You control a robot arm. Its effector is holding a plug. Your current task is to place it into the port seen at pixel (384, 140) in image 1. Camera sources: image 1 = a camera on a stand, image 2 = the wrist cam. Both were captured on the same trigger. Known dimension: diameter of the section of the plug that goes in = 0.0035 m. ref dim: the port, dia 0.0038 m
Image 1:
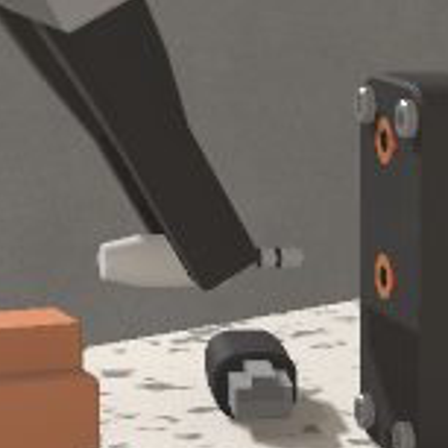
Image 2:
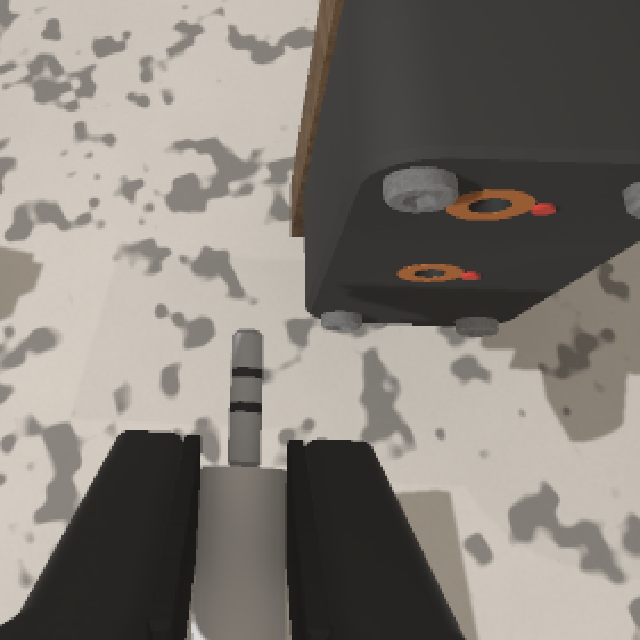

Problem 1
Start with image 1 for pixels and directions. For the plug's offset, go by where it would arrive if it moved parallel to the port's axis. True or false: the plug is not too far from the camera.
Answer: False
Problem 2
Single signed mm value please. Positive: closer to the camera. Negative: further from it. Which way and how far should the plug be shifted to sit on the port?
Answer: 24.7
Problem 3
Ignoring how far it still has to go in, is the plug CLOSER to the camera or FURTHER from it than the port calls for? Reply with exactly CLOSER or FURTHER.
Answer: FURTHER
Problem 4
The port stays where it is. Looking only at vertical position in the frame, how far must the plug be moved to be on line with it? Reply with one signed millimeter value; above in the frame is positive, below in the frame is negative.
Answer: +19.1 mm
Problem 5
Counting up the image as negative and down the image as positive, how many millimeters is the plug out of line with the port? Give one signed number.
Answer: +19.1 mm
